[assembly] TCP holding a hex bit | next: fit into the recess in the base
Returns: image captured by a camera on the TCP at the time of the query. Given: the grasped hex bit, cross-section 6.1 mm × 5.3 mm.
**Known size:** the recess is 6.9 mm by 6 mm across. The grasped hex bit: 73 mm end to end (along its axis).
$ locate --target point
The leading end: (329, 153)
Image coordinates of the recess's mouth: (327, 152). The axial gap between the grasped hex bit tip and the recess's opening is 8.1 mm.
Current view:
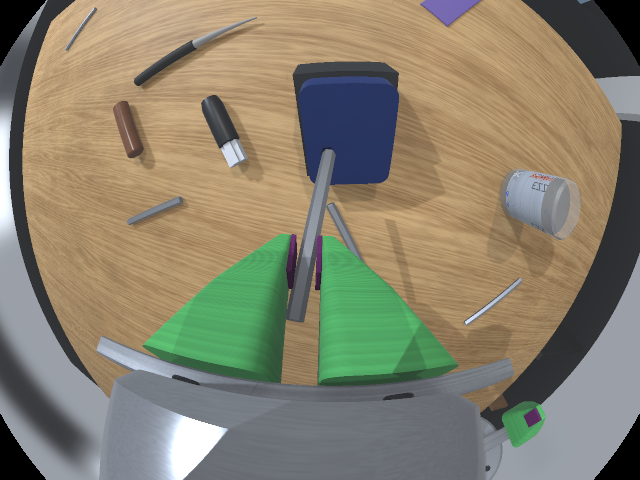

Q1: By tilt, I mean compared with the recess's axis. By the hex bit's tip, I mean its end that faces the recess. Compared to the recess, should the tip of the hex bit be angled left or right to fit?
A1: Left.
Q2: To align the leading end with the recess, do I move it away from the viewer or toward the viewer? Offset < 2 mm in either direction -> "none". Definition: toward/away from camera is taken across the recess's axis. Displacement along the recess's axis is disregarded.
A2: away
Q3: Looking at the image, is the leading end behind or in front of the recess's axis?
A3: in front
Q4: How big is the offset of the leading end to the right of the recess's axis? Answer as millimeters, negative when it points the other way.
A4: 0.8
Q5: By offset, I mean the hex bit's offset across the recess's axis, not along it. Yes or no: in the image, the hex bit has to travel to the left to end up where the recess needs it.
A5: Yes
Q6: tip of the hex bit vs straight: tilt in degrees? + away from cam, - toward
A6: -10°
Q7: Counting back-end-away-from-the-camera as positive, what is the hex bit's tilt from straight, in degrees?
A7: 10 degrees
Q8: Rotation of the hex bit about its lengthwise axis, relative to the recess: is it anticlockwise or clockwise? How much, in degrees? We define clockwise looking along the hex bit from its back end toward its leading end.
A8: clockwise, 7 deg
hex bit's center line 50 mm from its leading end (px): (307, 254)
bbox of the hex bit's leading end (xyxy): [323, 148, 335, 157]
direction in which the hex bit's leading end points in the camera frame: [0.17, -0.89, 0.41]
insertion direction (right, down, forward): [0.01, -0.81, 0.59]
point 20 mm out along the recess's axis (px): (328, 176)
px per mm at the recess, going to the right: 2.0
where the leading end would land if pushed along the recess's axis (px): (328, 144)
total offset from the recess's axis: 4.9 mm
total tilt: 14 deg
